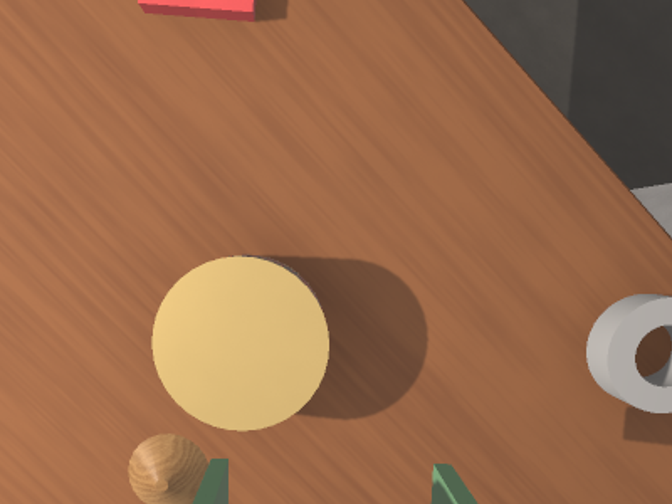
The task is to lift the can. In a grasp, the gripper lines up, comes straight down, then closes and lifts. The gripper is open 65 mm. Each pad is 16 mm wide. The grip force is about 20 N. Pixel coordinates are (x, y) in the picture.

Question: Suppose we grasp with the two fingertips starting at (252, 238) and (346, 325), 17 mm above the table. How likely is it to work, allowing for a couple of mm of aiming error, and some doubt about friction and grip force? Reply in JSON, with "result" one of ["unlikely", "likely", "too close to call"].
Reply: {"result": "unlikely"}
